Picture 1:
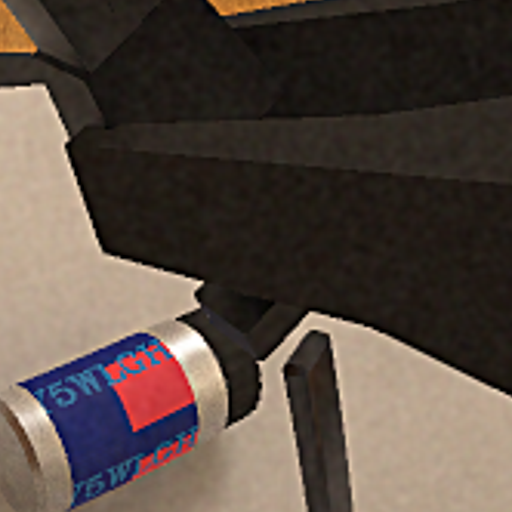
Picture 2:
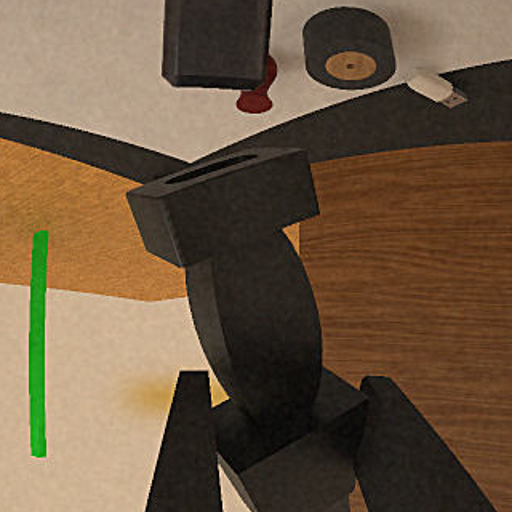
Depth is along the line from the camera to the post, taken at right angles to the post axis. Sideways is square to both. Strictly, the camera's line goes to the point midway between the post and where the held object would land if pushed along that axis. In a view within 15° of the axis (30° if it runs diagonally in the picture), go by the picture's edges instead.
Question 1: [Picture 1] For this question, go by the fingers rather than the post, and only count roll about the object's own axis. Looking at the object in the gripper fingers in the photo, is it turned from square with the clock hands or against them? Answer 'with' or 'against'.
with
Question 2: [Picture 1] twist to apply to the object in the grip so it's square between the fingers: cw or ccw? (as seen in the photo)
ccw
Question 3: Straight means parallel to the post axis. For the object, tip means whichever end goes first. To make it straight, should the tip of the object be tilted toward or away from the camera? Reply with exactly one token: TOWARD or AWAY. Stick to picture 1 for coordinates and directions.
TOWARD
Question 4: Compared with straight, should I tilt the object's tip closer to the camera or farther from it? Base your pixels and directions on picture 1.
Closer to the camera.
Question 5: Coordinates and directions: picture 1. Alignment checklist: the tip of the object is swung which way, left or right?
right
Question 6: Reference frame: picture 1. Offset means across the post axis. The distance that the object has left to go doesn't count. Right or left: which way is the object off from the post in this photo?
It's off to the left.
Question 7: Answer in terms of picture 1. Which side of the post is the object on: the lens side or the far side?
the far side
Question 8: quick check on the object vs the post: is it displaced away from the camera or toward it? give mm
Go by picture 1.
away from the camera, 1.4 mm
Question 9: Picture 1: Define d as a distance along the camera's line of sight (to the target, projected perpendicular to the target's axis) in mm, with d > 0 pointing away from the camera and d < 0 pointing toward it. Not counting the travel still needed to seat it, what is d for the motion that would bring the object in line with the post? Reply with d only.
-1.4
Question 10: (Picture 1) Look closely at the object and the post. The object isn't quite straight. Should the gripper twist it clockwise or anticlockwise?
anticlockwise
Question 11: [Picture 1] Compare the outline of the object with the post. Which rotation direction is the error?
Clockwise
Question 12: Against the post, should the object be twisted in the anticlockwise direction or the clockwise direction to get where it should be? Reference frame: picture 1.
anticlockwise
